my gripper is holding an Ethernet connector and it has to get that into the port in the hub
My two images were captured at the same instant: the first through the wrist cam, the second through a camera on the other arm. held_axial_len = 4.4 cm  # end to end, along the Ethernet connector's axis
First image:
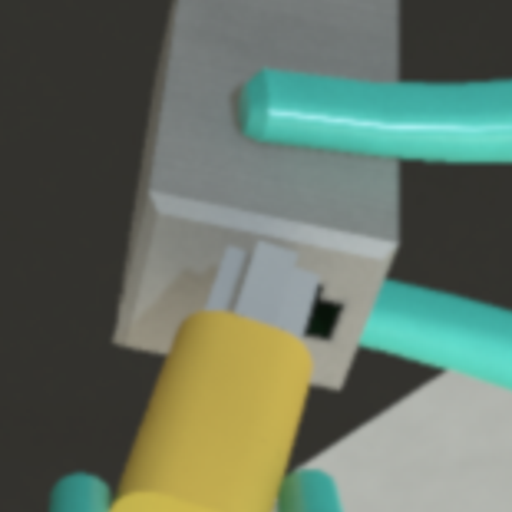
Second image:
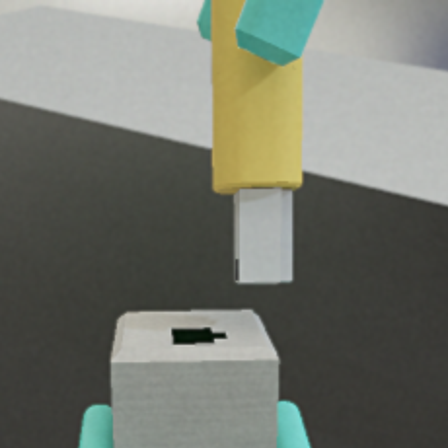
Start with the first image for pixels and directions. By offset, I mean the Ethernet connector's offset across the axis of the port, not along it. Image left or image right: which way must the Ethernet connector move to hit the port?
Image right
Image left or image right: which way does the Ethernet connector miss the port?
Image left
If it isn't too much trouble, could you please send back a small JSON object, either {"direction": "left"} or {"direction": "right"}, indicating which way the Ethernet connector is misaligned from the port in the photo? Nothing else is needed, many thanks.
{"direction": "left"}
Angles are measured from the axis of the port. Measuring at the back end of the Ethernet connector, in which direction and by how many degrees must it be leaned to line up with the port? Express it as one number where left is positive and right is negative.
-9°
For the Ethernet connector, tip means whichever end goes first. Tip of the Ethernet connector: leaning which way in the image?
Right
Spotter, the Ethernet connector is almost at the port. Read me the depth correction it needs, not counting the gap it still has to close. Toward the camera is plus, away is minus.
-12.0 mm
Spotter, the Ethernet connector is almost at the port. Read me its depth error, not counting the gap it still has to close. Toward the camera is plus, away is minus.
+12.0 mm
